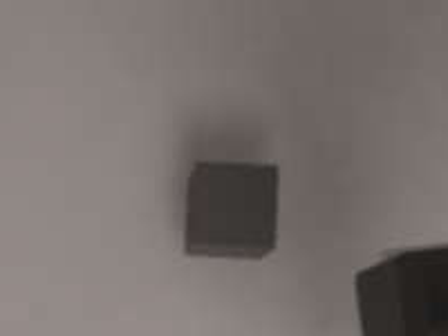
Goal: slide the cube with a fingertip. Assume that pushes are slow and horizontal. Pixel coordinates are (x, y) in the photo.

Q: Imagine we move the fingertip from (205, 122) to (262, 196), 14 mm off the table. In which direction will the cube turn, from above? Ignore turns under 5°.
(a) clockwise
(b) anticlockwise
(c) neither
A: a
